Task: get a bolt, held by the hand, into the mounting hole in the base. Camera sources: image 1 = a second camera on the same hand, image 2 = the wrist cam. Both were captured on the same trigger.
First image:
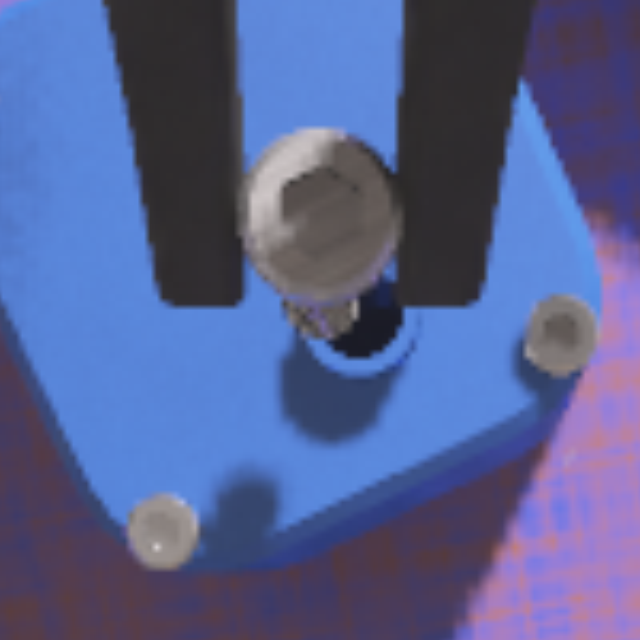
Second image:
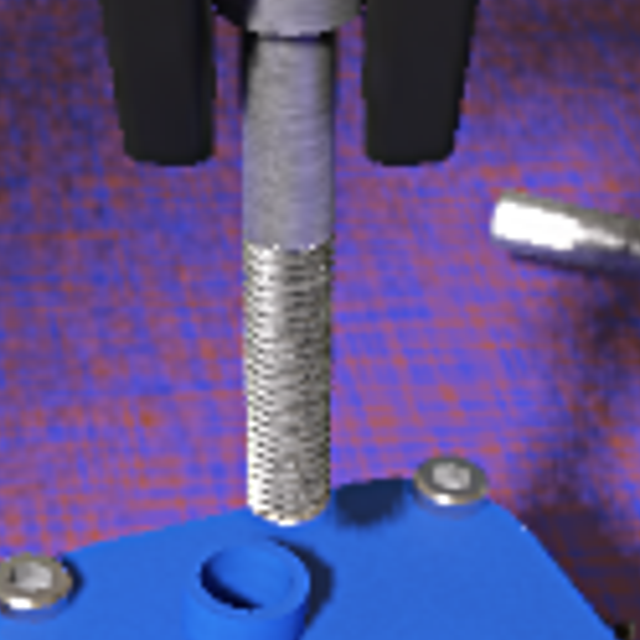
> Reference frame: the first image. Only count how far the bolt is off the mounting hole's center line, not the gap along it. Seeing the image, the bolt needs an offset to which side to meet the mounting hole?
The right
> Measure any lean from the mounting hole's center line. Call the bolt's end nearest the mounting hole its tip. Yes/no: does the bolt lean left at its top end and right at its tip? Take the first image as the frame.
no
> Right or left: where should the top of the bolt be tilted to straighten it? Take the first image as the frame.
left
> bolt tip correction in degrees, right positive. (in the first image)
5.1
